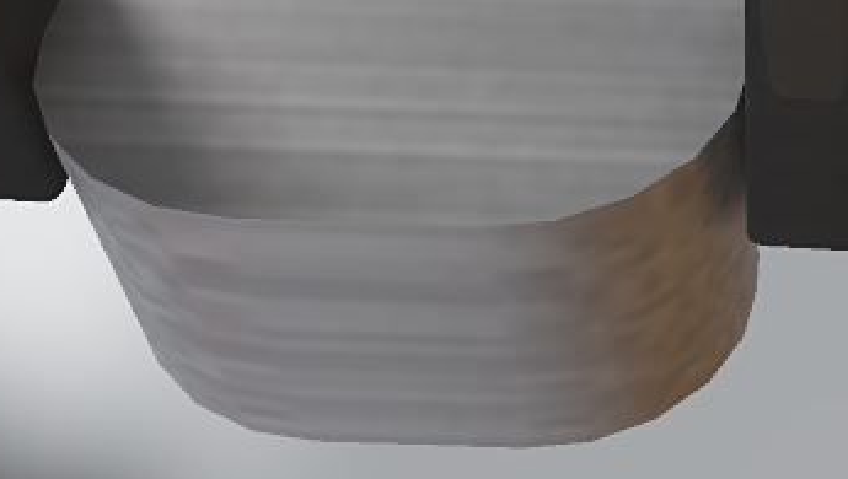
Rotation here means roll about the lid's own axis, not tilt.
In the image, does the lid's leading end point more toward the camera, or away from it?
away
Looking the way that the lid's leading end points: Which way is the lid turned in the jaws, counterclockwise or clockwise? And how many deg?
1.1 deg counterclockwise
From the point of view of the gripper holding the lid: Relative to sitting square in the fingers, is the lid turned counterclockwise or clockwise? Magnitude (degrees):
1.1 deg counterclockwise
